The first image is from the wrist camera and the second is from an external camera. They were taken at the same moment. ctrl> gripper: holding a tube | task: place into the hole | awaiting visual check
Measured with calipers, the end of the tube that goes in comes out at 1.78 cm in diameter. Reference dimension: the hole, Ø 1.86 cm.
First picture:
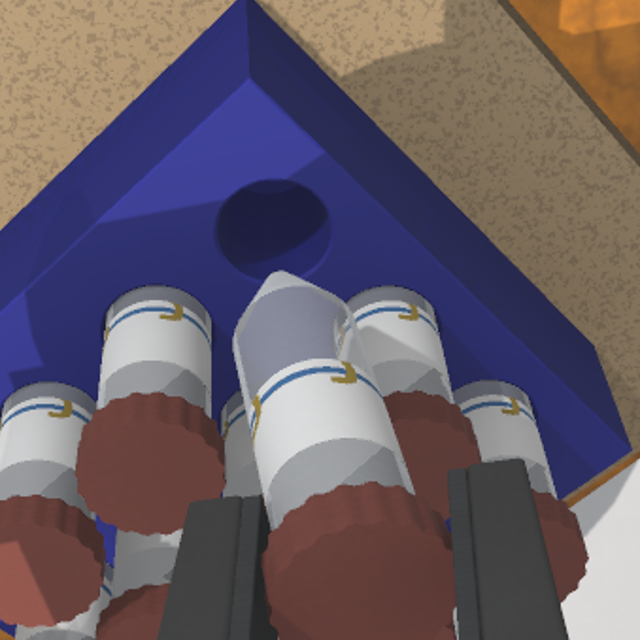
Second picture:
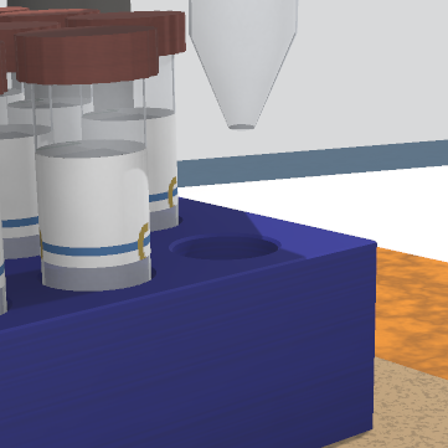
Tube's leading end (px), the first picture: (280, 284)
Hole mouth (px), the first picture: (274, 233)
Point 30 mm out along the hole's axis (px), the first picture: (281, 336)
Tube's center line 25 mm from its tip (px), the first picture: (305, 376)
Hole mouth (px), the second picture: (224, 245)
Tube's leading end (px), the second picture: (241, 127)
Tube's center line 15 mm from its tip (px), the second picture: (242, 38)
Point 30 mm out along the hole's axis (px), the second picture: (222, 72)
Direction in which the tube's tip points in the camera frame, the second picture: [0.04, 0.92, 0.38]
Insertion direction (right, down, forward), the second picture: [0.05, 0.96, 0.28]
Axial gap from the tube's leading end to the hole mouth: 20.8 mm
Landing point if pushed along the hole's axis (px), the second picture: (242, 245)
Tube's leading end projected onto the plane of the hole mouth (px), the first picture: (275, 216)

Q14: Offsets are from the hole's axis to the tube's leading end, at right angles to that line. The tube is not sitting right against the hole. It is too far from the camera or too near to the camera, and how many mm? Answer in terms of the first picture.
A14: Too near to the camera, by 3.1 mm.

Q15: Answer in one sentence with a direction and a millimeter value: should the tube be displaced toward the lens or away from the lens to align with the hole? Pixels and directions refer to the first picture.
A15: It should be displaced 3.1 mm away from the lens.

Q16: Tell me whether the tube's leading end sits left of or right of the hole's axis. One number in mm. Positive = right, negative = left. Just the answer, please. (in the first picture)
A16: 0.3

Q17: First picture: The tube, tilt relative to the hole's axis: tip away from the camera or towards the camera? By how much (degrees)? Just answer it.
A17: 1.1° away

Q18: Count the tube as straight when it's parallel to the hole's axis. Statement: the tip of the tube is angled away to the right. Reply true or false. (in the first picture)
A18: false
